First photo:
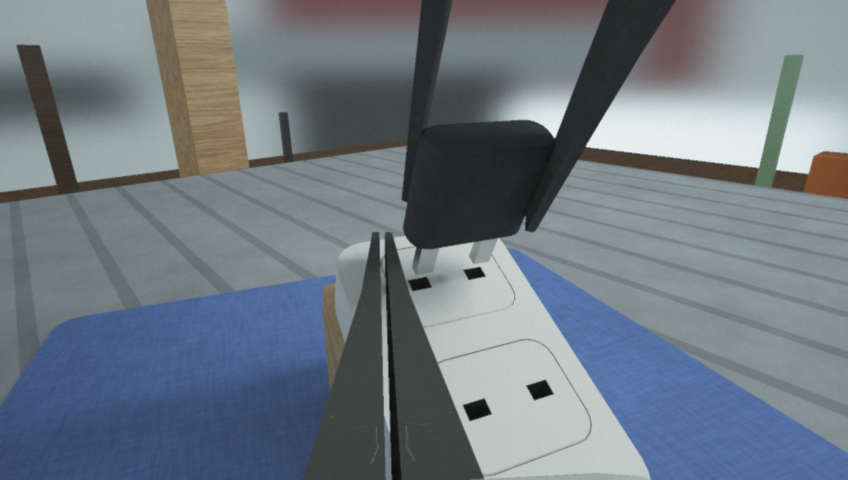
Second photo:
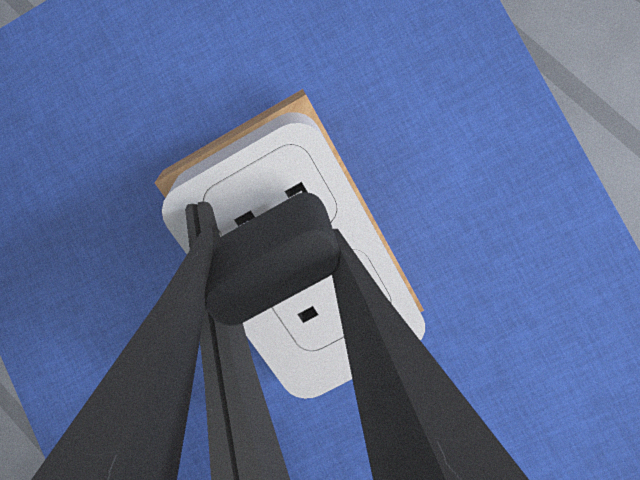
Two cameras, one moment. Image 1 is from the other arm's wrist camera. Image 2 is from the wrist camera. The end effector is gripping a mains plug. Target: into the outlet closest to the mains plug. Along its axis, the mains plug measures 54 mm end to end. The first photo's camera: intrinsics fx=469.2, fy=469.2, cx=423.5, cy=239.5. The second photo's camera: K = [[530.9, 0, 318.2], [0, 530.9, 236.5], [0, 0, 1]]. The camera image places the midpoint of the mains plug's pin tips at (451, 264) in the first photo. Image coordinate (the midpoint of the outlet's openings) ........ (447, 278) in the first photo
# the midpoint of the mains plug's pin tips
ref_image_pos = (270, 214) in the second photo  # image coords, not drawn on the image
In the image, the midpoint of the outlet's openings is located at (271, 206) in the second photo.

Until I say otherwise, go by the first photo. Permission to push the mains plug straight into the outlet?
Yes. It's lined up and straight, so push it straight in.

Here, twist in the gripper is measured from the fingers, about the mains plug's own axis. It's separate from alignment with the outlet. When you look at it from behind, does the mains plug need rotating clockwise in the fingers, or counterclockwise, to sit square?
clockwise

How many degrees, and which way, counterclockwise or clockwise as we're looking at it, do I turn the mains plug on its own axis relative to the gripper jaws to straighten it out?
31 degrees clockwise
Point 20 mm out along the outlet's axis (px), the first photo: (459, 240)
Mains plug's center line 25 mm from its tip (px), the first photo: (467, 212)
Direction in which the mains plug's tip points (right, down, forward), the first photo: [-0.16, 0.69, 0.70]
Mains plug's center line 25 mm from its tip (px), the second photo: (270, 240)
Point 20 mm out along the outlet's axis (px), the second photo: (271, 225)
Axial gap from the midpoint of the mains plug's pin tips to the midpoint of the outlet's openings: 8 mm
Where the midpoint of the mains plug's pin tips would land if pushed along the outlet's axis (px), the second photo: (269, 207)
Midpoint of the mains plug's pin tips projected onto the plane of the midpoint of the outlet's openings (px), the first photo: (446, 278)
